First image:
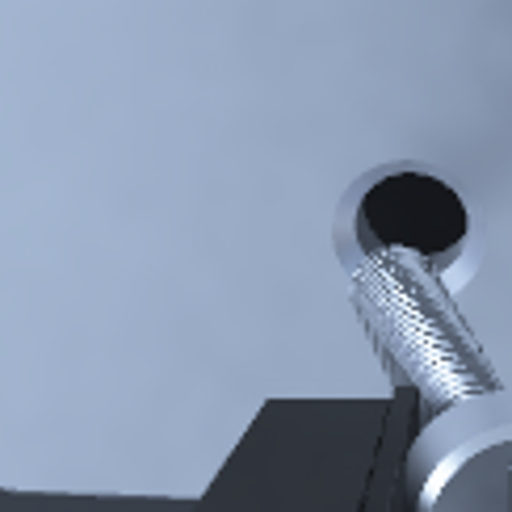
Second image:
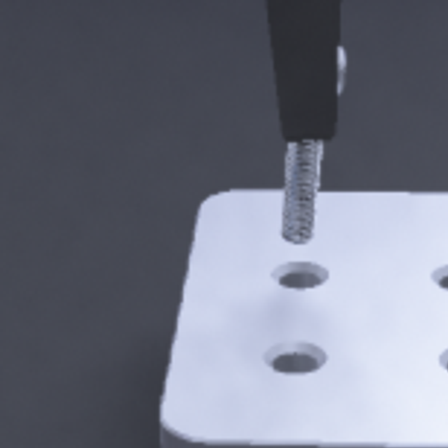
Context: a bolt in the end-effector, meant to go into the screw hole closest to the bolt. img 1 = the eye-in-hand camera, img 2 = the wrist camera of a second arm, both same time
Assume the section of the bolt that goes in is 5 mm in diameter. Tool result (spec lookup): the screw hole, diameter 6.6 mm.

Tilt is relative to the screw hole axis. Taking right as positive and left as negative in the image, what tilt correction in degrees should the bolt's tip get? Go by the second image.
3.6°
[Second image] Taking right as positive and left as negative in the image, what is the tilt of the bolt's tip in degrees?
-3.6°
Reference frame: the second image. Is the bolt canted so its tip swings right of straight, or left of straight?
Left
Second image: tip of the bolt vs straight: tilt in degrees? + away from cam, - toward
+16.4°
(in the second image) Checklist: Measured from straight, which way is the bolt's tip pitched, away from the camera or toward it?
The tip is pitched 16.4° away from the camera.
